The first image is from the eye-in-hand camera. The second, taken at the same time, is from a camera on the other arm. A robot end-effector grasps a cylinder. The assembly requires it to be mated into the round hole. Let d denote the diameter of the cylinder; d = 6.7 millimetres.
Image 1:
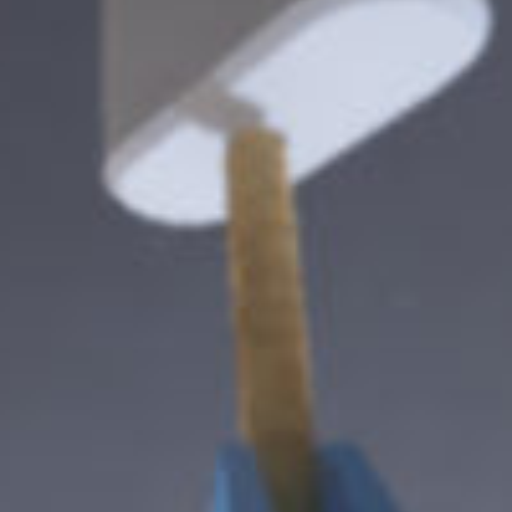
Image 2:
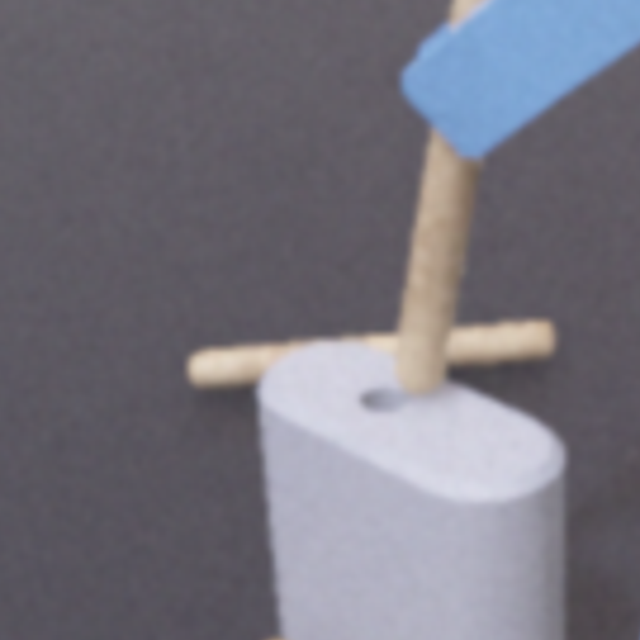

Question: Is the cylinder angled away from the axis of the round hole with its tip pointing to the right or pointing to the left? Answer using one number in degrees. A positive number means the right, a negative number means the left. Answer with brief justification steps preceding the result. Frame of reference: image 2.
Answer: Tip at (415, 390)
30 mm back along its center line: (449, 191)
If it were straight, that would be at (408, 184)
The difference has a component of 40.3 px to the right
At about 7.9 px/mm, that's 40.3 / 7.9 = 5.1 mm
Its rear end leans asin(5.1 / 30) = 10° that way, so its tip points to the left
Answer: -10
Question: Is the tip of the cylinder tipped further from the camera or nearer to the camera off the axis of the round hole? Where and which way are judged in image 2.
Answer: further
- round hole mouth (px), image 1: (254, 145)
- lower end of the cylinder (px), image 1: (253, 135)
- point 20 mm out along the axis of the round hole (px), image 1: (262, 316)
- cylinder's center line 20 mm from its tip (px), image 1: (266, 294)
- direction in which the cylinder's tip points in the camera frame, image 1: [0.00, -0.91, 0.42]
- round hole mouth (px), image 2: (384, 398)
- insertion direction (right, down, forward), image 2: [-0.03, 0.89, 0.45]
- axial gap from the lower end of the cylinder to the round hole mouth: 1.2 mm
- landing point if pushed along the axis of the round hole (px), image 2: (415, 398)
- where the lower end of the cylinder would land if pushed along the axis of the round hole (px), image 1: (252, 124)
